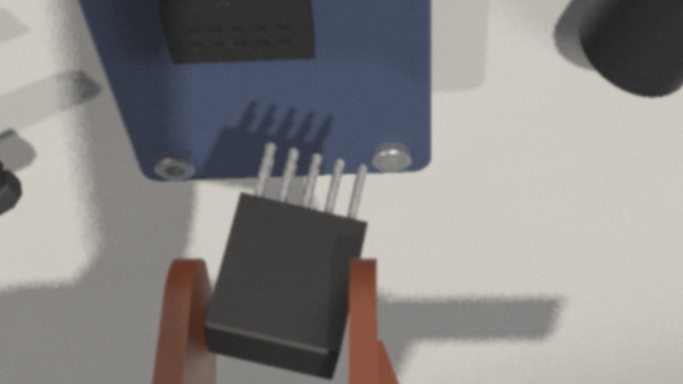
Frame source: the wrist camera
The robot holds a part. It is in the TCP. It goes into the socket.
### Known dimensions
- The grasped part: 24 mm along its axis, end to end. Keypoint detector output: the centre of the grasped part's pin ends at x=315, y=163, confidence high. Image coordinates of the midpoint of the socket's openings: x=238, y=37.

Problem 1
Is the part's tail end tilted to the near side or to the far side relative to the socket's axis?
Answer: near side
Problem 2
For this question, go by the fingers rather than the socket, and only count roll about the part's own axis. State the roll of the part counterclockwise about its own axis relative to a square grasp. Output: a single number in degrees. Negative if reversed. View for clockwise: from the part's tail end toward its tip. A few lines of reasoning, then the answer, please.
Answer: Across its tip, its midline runs from x=265, y=151 to x=365, y=175
Square in the fingers, that would run from x=265, y=156 to x=365, y=170
So it's rolled about 9° clockwise
Answer: -9
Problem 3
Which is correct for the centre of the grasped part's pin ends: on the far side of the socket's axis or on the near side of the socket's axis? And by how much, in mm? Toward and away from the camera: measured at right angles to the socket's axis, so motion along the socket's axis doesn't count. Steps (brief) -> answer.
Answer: Tip at x=315, y=163, socket at x=238, y=37
Gap along the axis ≈ 17.4 mm
Pushed straight in, it lands at x=315, y=34
Its miss has a component of 4.8 px to the near side
Scale that way ≈ 5.51 px/mm
Offset = 4.8 / 5.51 = 0.9 mm
Answer: near side, 0.9 mm
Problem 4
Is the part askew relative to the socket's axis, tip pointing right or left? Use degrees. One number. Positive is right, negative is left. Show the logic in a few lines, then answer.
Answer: Tip at x=315, y=163
20 mm back along its center line: x=277, y=319
If it were straight, that would be at x=315, y=328
The difference has a component of 38.3 px left
At about 9.78 px/mm, that's 38.3 / 9.78 = 3.9 mm
Its tail end leans asin(3.9 / 20) = 11° that way, so its tip points right
Answer: 11
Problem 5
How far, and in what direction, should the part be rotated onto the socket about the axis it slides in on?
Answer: 11 degrees counterclockwise
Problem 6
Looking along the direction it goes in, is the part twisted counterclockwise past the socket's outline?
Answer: No.
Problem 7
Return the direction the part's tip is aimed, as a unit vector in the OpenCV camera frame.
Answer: [0.17, -0.86, 0.48]
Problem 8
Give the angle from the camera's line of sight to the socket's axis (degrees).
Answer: 52°
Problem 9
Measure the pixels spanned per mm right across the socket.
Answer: 8.8
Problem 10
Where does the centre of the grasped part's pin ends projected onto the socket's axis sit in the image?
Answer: x=235, y=166
